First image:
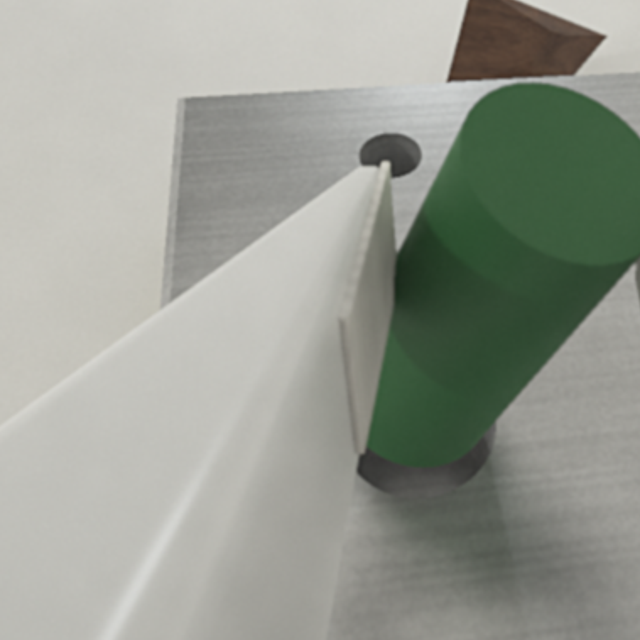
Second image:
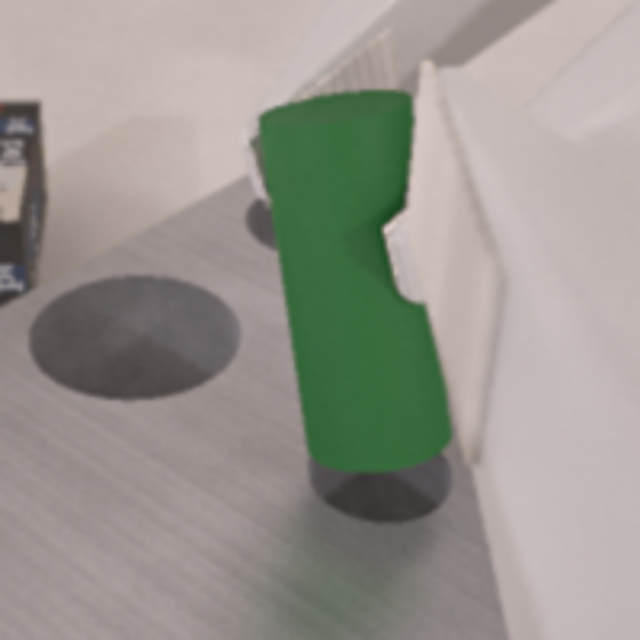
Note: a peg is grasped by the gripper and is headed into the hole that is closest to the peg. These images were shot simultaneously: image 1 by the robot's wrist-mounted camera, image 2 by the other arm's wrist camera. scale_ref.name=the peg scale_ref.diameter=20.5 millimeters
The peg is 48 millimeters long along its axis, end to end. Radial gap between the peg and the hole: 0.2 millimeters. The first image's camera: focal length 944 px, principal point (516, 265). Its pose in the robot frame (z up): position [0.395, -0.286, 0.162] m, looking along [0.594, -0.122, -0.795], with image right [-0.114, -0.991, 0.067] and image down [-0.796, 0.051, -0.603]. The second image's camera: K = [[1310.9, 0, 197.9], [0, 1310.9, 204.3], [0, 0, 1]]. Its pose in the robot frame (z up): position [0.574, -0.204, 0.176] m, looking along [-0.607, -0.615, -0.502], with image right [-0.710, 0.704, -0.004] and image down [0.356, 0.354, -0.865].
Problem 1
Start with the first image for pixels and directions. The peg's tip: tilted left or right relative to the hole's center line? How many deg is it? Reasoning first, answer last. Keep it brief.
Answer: Tip at (416, 391)
30 mm back along its center line: (498, 270)
If it were straight, that would be at (411, 247)
The difference has a component of 86.0 px right
At about 9.6 px/mm, that's 86.0 / 9.6 = 9.0 mm
Its rear end leans asin(9.0 / 30) = 17° that way, so its tip points left
Final answer: Left, 17°
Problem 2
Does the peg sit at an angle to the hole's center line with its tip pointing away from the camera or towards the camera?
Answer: Away
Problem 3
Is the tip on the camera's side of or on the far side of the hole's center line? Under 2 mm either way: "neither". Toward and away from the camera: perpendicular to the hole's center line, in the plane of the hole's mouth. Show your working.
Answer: The first image: tip at (416, 391), hole at (418, 425)
The second image: tip at (378, 438), hole at (379, 471)
Let g be the gap along the axis, d the offset away from the first image's camera, and s the offset to the right in the first image
s ≈ -0.2 mm
In the first image it looks 4.3 mm out along the axis: 0.46 g + 0.89 d = 4.3
In the second image it looks 4.5 mm out along the axis: 0.75 g - 0.53 d + 0.39 s = 4.5
Solving: g = 7.0 mm, d = 1.2 mm
Final answer: neither
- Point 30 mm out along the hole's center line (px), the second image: (394, 298)
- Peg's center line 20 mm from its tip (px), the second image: (361, 304)
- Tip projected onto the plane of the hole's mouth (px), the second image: (375, 476)
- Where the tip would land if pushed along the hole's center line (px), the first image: (417, 417)
